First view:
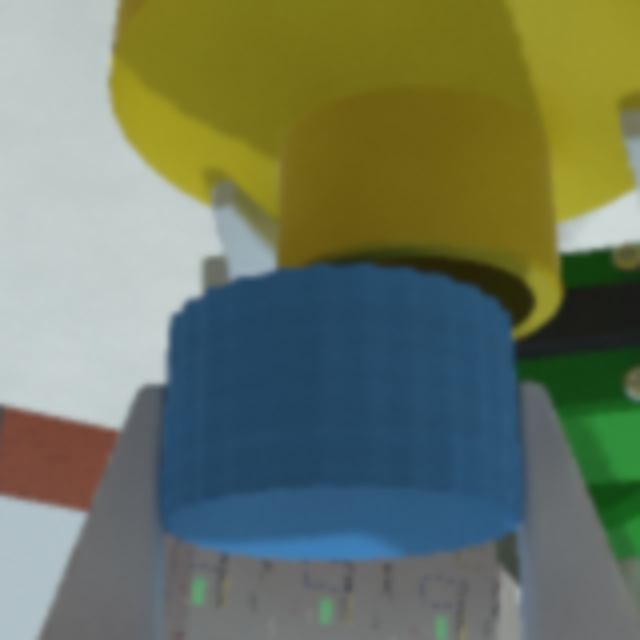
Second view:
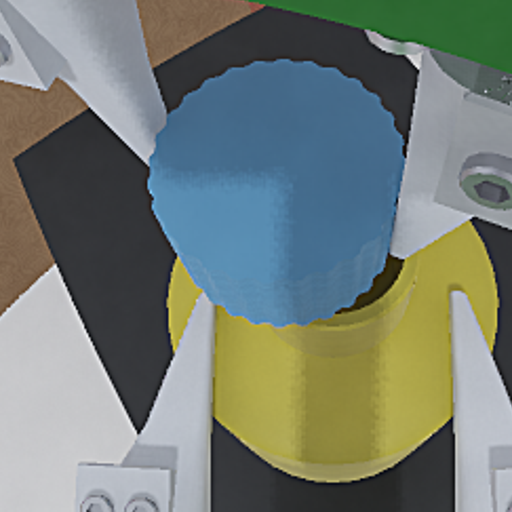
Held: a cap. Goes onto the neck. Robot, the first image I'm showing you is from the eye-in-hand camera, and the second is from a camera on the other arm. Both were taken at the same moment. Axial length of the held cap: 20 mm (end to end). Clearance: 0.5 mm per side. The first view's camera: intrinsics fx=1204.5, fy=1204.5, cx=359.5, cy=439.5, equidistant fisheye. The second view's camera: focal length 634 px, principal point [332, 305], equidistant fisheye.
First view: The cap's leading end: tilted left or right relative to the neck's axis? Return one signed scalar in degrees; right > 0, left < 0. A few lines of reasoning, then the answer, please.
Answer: Leading end at [340, 334]
20 mm back along its center line: [342, 525]
If it were straight, that would be at [340, 524]
The difference has a component of 1.8 px right
At about 10.22 px/mm, that's 1.8 / 10.22 = 0.2 mm
Its back end leans asin(0.2 / 20) = 1° that way, so its leading end points left
So: -1

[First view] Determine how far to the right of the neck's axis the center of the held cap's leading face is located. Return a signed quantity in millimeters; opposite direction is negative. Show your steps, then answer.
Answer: Leading end at [340, 334], neck at [418, 307]
Gap along the axis ≈ 2.9 mm
Pushed straight on, it lands at [340, 308]
Its miss has a component of 78.7 px left
Scale that way ≈ 9.67 px/mm
Offset = 78.7 / 9.67 = 8.1 mm
So: -8.1
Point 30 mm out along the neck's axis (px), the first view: [424, 595]
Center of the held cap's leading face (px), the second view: [285, 223]
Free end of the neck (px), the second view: [332, 244]
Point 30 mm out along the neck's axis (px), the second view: [332, 143]
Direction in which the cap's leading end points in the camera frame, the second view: [0.00, 0.30, 0.95]
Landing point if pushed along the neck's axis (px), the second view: [286, 230]

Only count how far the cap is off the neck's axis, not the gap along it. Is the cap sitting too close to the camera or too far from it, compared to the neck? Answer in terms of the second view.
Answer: Too far

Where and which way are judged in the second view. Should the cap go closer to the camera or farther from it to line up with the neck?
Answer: Closer

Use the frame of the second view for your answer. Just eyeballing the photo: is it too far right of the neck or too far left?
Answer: It's too far left.

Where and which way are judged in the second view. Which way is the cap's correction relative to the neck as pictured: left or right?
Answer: Right
